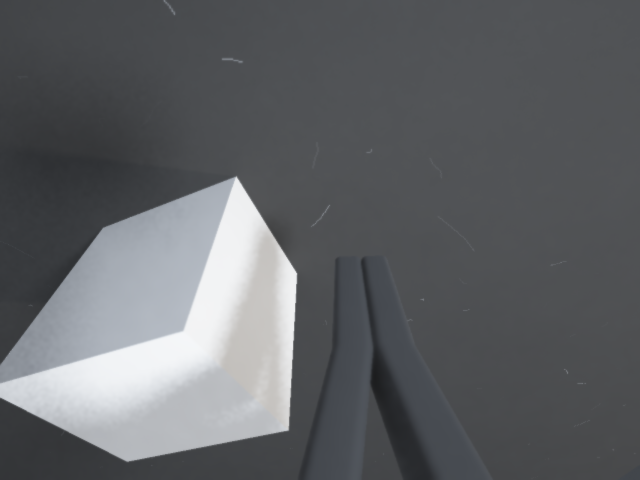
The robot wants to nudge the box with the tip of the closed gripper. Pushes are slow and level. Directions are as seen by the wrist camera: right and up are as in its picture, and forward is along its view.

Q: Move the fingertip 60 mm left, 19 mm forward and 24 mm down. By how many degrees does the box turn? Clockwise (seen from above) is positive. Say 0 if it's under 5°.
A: -9

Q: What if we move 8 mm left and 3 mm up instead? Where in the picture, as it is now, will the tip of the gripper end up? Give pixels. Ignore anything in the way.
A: [334, 269]

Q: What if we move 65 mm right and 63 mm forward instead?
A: [480, 264]
